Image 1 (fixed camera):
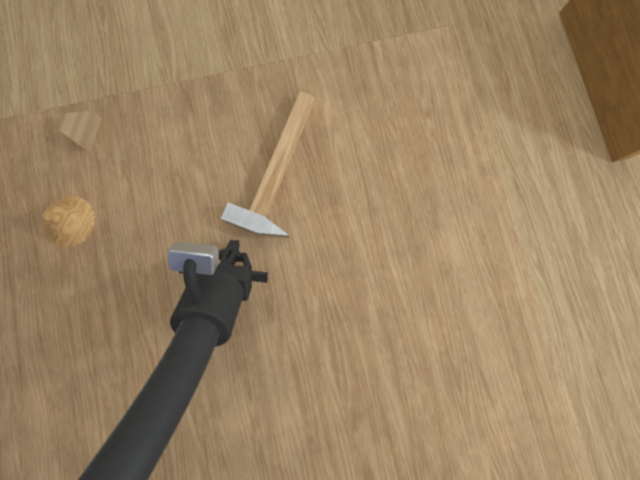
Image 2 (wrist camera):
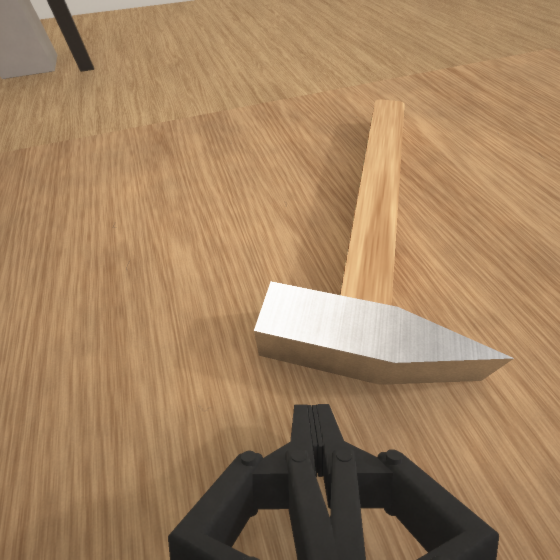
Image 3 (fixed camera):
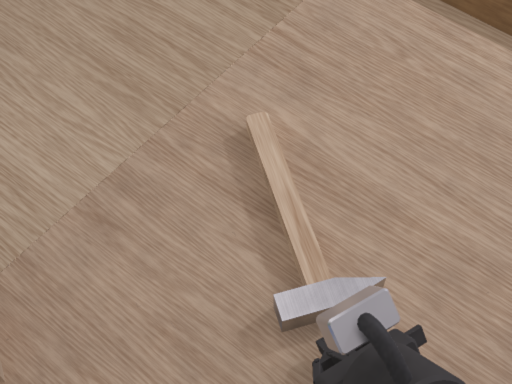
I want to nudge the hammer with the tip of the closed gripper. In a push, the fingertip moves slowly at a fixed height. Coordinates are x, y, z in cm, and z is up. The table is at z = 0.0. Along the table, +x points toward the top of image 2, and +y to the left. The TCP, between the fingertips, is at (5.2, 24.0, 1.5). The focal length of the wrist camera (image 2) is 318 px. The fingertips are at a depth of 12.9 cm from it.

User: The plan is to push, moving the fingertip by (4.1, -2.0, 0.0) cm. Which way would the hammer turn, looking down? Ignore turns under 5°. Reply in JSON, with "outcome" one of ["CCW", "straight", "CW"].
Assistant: {"outcome": "straight"}

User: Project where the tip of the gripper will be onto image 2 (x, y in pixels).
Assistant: (348, 327)

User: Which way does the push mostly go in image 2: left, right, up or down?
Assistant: up

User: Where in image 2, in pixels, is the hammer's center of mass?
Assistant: (355, 313)
